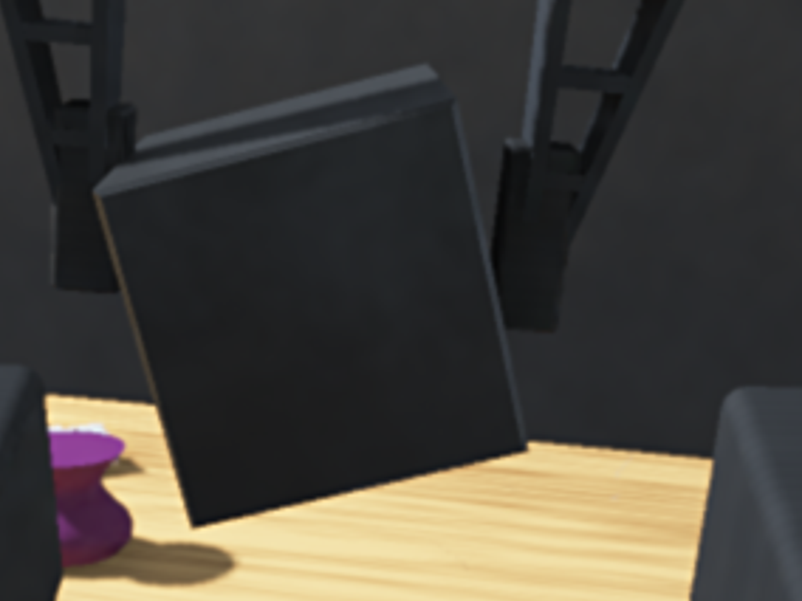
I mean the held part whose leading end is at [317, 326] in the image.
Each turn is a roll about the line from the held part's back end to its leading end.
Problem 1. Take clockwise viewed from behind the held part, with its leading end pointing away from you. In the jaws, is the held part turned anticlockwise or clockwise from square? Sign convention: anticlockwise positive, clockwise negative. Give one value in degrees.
-19
